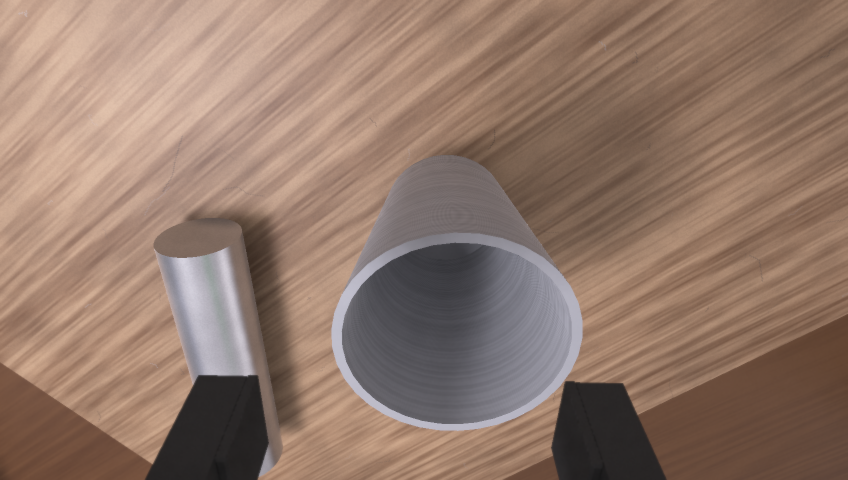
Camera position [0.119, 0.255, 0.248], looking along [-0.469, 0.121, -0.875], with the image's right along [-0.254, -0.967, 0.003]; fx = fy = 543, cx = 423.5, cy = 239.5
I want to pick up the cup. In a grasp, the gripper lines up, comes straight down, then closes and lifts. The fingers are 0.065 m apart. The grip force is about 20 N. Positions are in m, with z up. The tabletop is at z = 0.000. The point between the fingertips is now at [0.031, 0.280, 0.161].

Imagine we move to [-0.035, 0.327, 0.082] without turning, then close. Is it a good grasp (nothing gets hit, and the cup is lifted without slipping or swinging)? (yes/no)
no

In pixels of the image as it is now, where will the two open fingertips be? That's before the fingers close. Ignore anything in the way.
[270, 397] and [426, 399]

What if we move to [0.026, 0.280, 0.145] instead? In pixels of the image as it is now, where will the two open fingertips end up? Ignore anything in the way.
[288, 375] and [546, 380]

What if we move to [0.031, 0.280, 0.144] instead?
[281, 358] and [542, 363]

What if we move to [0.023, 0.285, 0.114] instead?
[300, 312] and [513, 316]
